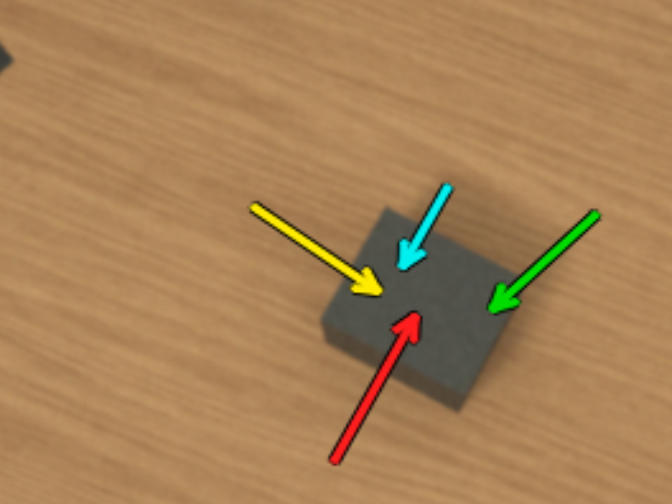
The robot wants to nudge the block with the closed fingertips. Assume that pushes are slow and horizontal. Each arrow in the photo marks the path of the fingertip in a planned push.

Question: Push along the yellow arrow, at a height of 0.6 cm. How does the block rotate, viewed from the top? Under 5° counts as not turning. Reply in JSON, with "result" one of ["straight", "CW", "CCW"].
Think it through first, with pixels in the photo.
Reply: The push goes from (254, 207) to (377, 291).
In the photo, it goes mostly right.
The center of mass is at (423, 312). Projected to the push's height, it's at (422, 320).
The push's line passes through the center of mass.
Pushing right, through the center of mass, slides it with almost no turn.
Answer: {"result": "straight"}
